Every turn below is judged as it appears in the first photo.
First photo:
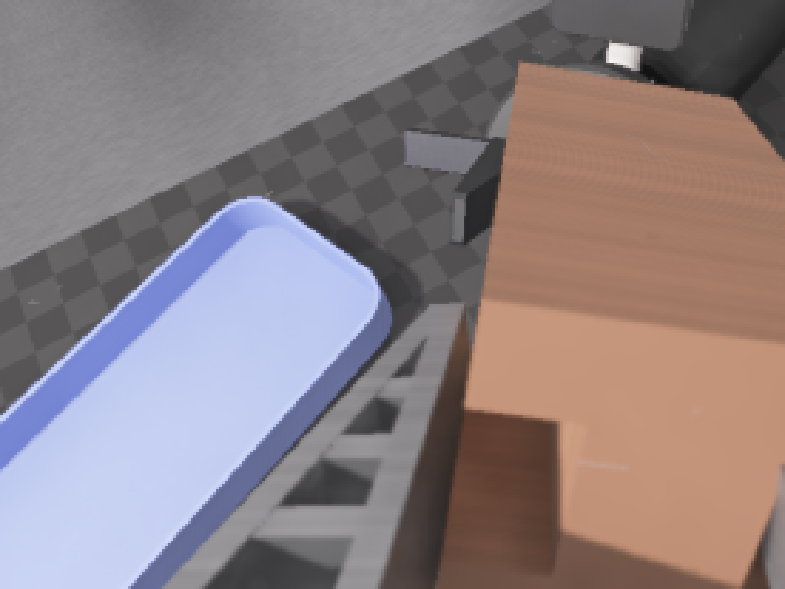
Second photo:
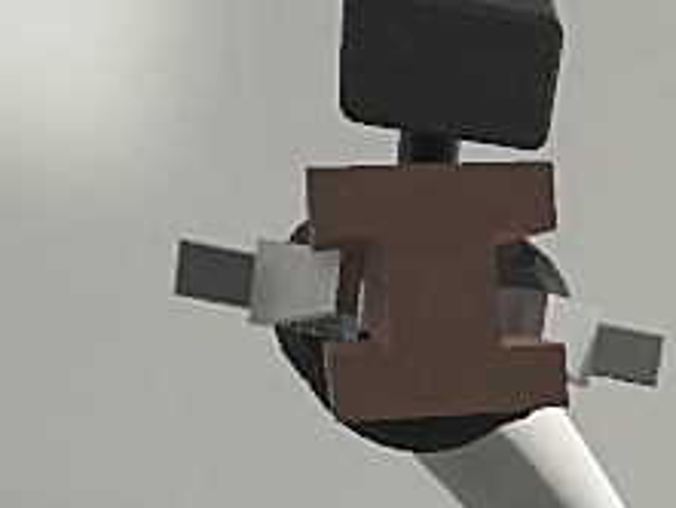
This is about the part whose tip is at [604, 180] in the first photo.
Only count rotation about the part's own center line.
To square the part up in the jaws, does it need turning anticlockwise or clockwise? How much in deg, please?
14 degrees anticlockwise
